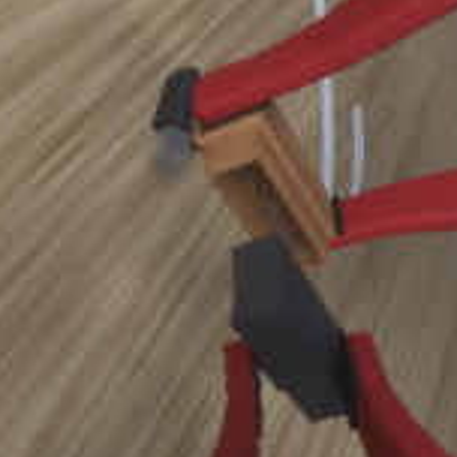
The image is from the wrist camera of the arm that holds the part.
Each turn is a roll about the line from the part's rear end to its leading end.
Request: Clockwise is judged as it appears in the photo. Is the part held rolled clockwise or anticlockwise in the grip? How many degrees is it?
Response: 24° anticlockwise
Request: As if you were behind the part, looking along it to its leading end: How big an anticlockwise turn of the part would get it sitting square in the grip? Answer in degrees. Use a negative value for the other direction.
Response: -24
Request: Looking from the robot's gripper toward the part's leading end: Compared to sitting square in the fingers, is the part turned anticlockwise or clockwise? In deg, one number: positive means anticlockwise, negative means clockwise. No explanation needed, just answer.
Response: 24
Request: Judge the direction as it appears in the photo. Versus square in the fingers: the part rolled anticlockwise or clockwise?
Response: Anticlockwise
